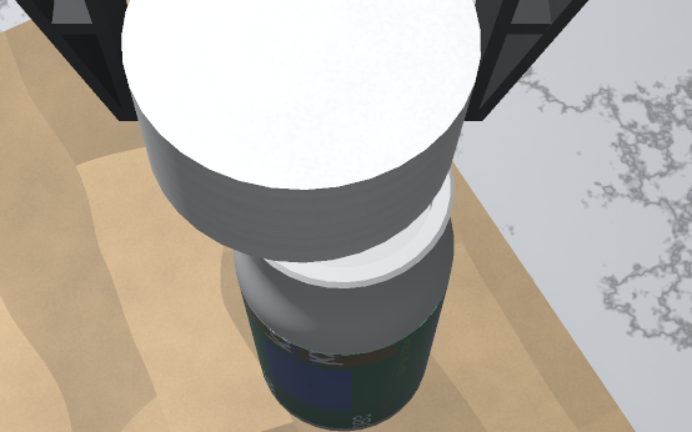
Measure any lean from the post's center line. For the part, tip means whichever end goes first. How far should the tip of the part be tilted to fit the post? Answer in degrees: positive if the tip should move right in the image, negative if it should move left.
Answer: +3°

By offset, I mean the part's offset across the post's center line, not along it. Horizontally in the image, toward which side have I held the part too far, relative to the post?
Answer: The left.

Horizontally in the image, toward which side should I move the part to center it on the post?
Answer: The right.

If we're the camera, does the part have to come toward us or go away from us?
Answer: away from us
